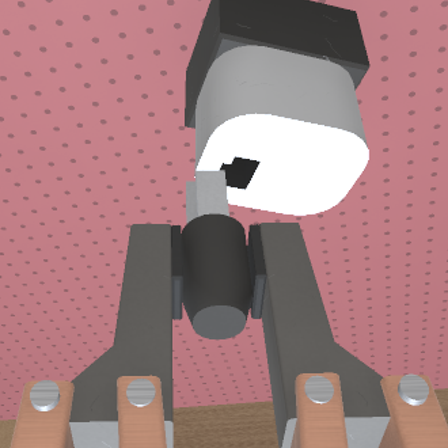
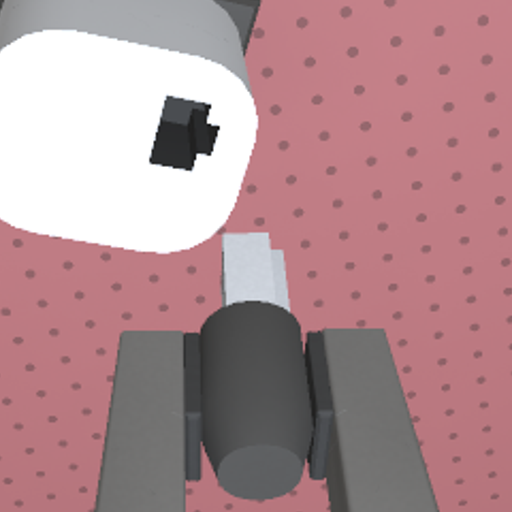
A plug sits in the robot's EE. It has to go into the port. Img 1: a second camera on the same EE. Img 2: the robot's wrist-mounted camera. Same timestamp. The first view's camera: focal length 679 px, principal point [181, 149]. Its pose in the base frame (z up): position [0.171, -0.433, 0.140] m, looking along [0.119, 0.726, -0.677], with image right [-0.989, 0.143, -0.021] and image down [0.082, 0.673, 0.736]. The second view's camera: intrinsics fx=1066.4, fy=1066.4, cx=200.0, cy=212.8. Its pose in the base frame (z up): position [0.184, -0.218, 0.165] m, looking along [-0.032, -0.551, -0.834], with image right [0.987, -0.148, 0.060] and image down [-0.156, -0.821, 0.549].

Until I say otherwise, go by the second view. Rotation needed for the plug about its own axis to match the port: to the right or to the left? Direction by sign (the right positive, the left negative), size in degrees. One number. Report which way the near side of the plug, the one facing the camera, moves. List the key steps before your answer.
Across its tip, its midline runs from [214, 262] to [274, 261]
Matched to the port, that would run from [215, 256] to [273, 266]
So it's rolled about 14° to the left
Answer: 14
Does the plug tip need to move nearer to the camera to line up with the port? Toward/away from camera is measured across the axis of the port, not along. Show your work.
The second view: tip at [244, 261], port at [179, 134]
The first view: tip at [209, 188], port at [240, 173]
Let g be the gap along the axis, d the offset away from the second view's camera, and s the offset to the right in the second view
s ≈ 7.2 mm
In the second view it looks 19.4 mm out along the axis: 0.49 g + 0.87 d - 0.04 s = 19.4
In the first view it looks 3.1 mm out along the axis: 0.76 g - 0.65 d + 0.01 s = 3.1
Solving: g = 15.8 mm, d = 13.8 mm
Answer: yes
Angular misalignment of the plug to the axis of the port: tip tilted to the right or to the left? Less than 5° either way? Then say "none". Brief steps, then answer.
Tip at [244, 261]
30 mm back along its center line: [256, 425]
If it were straight, that would be at [267, 405]
The difference has a component of 12.8 px to the left
At about 8.08 px/mm, that's 12.8 / 8.08 = 1.6 mm
Its tail end leans asin(1.6 / 30) = 3° that way, so its tip points to the right
Answer: none
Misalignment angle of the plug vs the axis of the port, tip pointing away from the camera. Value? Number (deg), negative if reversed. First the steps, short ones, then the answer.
Tip at [244, 261]
30 mm back along its center line: [256, 425]
If it were straight, that would be at [267, 405]
The difference has a component of 20.5 px further from the camera
At about 5.86 px/mm, that's 20.5 / 5.86 = 3.5 mm
Its tail end leans asin(3.5 / 30) = 7° that way, so its tip points nearer to the camera
Answer: -7
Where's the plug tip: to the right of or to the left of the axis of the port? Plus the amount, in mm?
right, 7.2 mm
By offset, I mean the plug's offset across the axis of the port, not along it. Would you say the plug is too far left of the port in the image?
No
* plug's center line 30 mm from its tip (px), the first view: [217, 292]
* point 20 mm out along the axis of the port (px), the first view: [243, 236]
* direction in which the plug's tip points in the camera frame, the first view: [-0.02, -0.65, 0.76]
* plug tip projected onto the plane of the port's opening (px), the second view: [234, 203]
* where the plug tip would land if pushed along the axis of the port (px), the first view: [208, 139]
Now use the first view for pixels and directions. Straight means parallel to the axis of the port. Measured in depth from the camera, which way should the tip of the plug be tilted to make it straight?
Toward the camera
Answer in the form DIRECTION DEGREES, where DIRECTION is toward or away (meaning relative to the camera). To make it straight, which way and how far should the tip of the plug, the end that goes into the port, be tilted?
toward 7
